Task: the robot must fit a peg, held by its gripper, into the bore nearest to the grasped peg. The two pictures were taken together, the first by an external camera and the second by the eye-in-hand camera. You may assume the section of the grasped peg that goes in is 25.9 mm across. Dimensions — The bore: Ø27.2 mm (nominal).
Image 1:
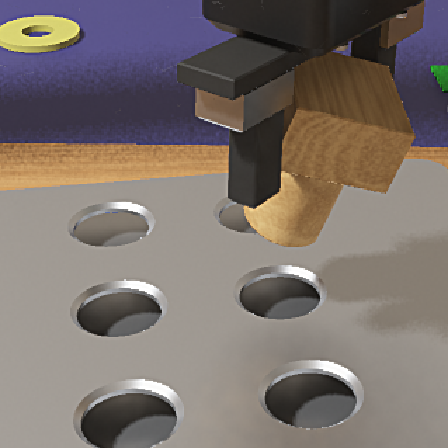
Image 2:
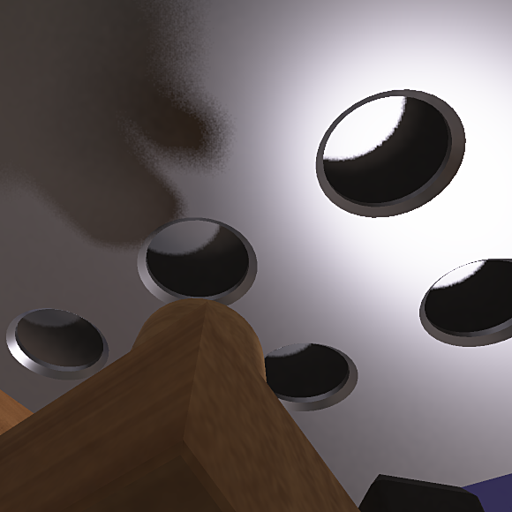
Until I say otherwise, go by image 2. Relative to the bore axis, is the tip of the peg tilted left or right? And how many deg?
4° right
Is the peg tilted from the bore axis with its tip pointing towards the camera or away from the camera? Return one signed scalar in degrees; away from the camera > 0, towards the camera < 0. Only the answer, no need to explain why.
+21
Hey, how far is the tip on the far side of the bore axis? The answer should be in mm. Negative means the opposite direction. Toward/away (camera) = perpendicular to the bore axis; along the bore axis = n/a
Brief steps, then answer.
Image 2: tip at (198, 356), bore at (196, 267)
Image 1: tip at (280, 222), bore at (280, 291)
Let g be the gap along the axis, d the offset away from image 2's camera, and s the offset to the right in image 2
s ≈ 1.4 mm
In image 2 it looks 17.5 mm out along the axis: 0.65 g + 0.76 d - 0.01 s = 17.5
In image 1 it looks -0.3 mm across the axis (right is positive): -0.87 d - 0.49 s = -0.3
Solving: g = 27.5 mm, d = -0.4 mm
=> -0.4
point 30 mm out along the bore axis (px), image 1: (281, 213)
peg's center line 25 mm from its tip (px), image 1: (308, 163)
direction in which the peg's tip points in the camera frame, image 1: [-0.38, 0.80, 0.45]
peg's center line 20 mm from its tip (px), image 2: (186, 426)
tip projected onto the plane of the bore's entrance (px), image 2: (202, 266)
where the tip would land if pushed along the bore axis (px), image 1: (279, 293)
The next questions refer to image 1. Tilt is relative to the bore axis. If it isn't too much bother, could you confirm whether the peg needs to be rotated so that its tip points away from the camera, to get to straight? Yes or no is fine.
No
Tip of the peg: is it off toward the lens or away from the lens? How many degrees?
Away from the lens, 6°
